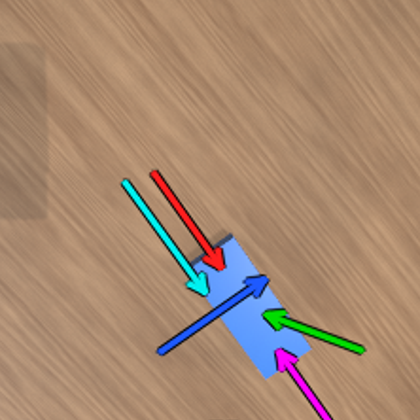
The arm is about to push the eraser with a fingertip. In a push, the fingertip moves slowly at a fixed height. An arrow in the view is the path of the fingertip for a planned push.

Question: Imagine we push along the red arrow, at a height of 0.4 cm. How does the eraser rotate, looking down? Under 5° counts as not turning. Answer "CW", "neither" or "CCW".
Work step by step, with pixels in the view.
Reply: The push goes from [154, 173] to [220, 266].
In the view, it goes mostly down.
The center of mass is at [248, 307].
The push's line passes through the center of mass.
Pushing down, through the center of mass, slides it with almost no turn.
Answer: neither
